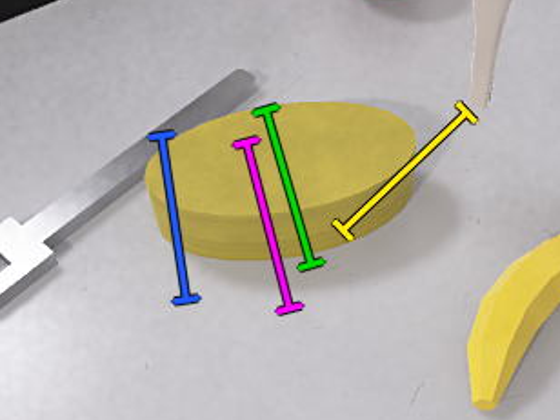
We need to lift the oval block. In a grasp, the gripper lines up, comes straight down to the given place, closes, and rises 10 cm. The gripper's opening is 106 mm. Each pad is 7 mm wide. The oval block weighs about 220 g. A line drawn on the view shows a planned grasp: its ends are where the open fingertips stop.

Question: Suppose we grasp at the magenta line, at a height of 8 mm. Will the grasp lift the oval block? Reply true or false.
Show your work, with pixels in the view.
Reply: Open fingertips: [246, 142] and [289, 308]
Way in: clear.
The fingers overlap it by 25 mm from their tips.
Width at the pads: 69 mm
Once gripped, the pads press on it about 5° from head-on.
Weight: about 220 g
Center of mass: [284, 178], 13 mm horizontally from the middle of where it's gripped
The pads can hold that.
Answer: true
